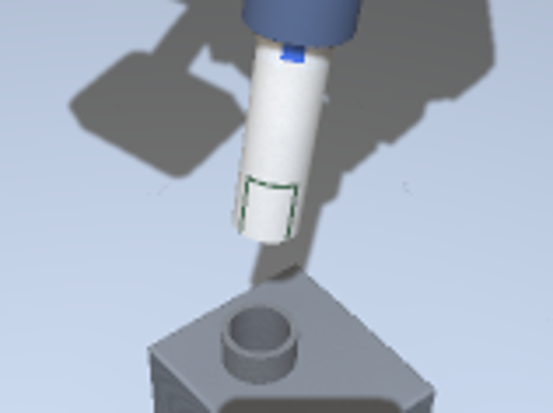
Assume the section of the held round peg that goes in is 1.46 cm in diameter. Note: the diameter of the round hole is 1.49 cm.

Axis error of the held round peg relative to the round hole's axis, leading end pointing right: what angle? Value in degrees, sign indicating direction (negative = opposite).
-6.2

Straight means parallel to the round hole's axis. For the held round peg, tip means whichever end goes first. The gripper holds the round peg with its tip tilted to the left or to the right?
The tip is tilted to the left.

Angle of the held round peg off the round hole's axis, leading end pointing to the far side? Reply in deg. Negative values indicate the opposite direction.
-7.9

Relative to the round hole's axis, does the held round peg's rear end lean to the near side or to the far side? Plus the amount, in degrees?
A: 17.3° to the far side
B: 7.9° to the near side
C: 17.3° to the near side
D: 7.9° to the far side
D

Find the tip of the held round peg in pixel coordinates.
(266, 223)

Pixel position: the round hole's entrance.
(259, 329)

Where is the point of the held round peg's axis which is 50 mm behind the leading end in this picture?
(299, 16)

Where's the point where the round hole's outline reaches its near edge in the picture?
(259, 352)

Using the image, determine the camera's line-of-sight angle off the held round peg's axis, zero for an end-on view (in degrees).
55.3°

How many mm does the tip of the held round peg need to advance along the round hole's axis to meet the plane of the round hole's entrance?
34.7 mm

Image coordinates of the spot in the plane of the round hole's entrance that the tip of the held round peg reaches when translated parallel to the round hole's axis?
(263, 328)

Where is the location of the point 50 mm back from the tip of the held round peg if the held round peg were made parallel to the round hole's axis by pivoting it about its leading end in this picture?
(270, 31)

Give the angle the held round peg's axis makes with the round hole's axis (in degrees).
10.1°
